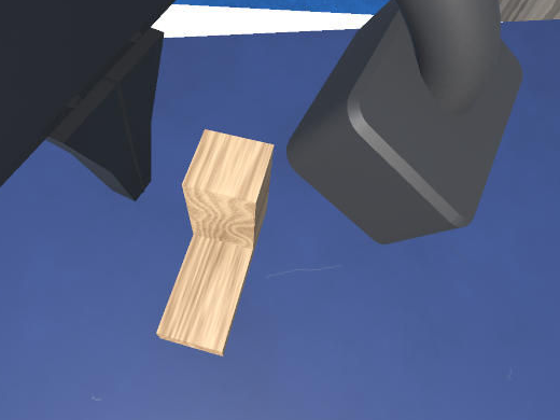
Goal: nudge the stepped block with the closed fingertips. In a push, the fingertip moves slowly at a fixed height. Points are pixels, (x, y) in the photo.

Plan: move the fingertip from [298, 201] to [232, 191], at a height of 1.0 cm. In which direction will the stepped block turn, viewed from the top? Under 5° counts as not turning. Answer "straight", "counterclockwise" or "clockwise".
counterclockwise
